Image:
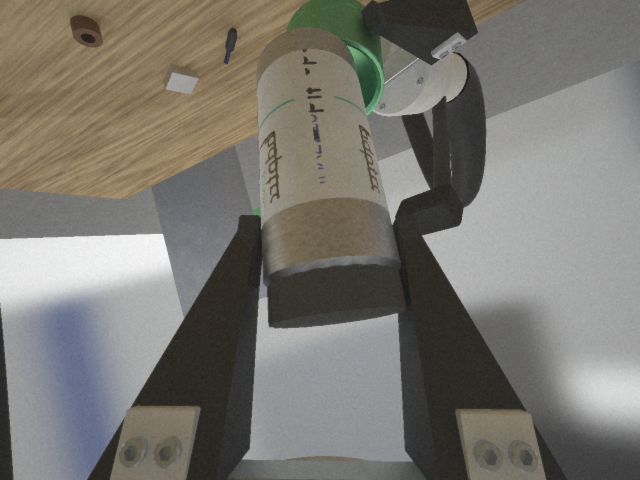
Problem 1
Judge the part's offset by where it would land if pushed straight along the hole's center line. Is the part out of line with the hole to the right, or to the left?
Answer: left

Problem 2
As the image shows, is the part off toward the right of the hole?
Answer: No

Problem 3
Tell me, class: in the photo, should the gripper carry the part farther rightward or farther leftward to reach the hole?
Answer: It should carry it farther rightward.

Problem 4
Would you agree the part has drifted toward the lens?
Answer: Yes

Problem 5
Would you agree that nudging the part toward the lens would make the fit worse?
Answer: Yes

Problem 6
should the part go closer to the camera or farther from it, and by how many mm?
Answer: farther from the camera, 15.2 mm

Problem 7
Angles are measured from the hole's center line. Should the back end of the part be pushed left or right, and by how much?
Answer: Left, 7°
